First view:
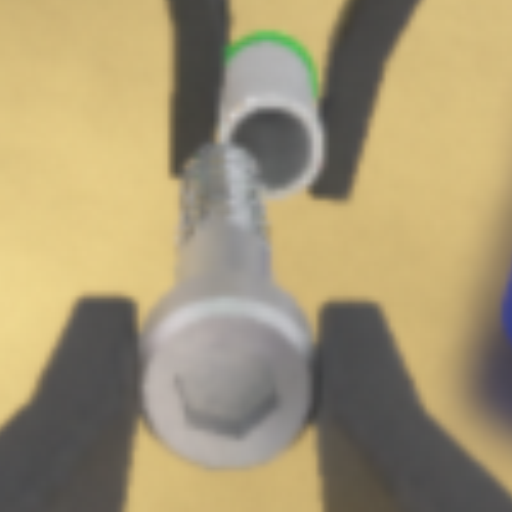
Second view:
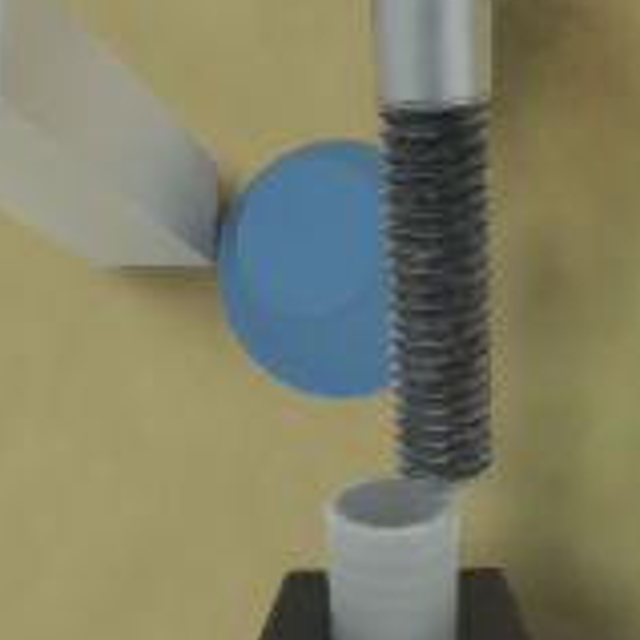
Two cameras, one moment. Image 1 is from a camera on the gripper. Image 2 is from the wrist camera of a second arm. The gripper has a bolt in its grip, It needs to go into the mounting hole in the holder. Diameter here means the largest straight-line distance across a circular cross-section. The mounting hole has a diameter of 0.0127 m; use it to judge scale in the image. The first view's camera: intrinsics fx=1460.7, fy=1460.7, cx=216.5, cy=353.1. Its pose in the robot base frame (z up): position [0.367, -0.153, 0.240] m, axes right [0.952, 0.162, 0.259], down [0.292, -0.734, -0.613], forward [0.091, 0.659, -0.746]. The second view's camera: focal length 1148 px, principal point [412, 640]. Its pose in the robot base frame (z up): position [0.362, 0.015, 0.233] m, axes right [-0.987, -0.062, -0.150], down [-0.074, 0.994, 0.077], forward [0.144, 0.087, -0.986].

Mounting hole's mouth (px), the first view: [270, 149]
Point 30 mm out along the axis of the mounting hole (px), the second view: [383, 236]
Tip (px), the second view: [444, 469]
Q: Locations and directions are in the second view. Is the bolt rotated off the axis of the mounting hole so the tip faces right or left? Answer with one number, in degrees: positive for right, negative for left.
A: +2
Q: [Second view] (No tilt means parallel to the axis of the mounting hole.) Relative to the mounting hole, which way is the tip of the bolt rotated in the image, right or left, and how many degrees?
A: Right, 2 degrees
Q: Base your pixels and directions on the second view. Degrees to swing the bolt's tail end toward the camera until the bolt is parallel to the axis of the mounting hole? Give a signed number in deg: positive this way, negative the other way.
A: 0
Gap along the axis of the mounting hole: 1.5 mm
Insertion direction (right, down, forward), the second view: [0.02, 0.84, 0.54]
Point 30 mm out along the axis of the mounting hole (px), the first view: [272, 203]
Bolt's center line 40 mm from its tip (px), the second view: [433, 103]
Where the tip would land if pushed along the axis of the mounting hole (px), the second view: [444, 481]
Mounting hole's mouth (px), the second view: [391, 502]
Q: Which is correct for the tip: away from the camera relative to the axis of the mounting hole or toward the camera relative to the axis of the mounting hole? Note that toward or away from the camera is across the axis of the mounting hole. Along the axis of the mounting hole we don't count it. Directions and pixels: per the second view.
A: Away
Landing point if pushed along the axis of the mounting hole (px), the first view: [221, 179]
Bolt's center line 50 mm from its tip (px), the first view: [224, 295]
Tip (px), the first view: [221, 181]
